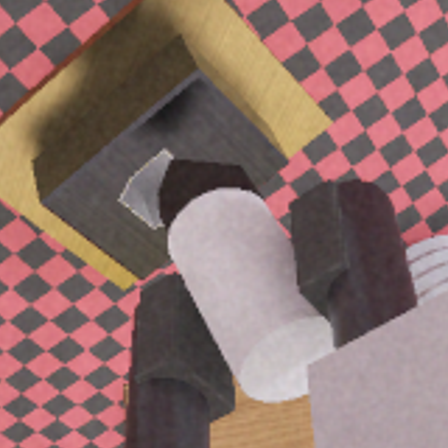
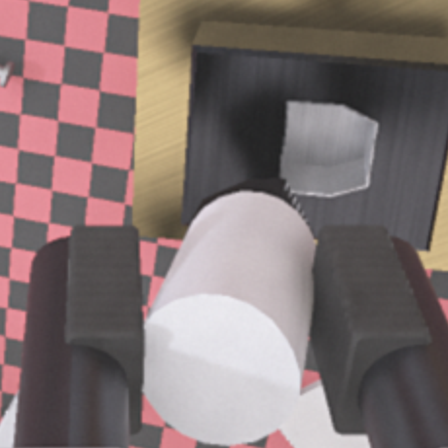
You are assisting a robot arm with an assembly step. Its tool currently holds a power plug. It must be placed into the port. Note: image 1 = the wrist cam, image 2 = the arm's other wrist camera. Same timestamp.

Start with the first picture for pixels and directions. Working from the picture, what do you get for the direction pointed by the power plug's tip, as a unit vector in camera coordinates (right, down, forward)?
[-0.41, -0.56, 0.72]
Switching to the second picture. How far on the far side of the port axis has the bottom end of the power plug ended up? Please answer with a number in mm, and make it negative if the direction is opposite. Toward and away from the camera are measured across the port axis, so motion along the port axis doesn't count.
7
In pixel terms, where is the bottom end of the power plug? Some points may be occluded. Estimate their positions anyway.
(261, 223)
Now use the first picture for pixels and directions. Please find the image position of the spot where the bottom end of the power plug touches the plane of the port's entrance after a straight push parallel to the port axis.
(175, 146)
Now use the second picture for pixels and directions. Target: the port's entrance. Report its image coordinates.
(327, 151)
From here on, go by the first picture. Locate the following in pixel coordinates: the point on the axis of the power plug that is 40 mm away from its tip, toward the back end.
(275, 325)
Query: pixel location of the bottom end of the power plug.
(194, 190)
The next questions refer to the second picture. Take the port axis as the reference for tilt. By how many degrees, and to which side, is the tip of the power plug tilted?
3.3° to the right
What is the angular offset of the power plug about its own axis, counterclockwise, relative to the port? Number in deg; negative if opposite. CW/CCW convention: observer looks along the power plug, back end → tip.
31.8
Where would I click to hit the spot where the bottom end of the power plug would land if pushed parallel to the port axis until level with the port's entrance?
(266, 183)
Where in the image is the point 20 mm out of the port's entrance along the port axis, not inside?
(327, 199)
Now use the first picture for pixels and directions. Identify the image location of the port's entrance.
(162, 193)
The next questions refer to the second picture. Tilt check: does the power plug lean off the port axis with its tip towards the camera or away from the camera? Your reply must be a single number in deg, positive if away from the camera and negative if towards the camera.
4.6
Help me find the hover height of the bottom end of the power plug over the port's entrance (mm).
16 mm
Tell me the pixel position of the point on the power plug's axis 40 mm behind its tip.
(226, 337)
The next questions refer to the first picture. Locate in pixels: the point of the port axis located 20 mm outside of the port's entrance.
(184, 250)
